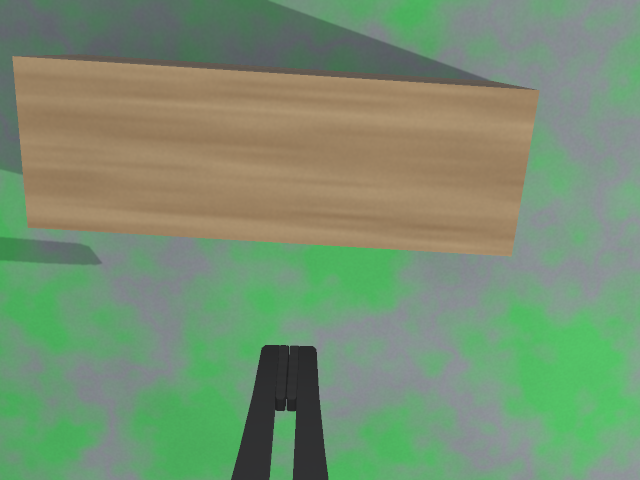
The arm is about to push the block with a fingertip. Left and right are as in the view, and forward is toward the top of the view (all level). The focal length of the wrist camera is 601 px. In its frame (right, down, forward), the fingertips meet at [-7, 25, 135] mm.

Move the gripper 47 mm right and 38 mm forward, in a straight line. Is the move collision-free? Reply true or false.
false

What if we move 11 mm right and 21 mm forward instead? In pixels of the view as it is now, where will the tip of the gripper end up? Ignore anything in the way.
[341, 262]

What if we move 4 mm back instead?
[290, 366]

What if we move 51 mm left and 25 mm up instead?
[7, 415]

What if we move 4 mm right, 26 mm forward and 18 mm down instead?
[309, 217]

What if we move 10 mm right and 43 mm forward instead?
[334, 160]

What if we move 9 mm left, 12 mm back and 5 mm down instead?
[253, 385]
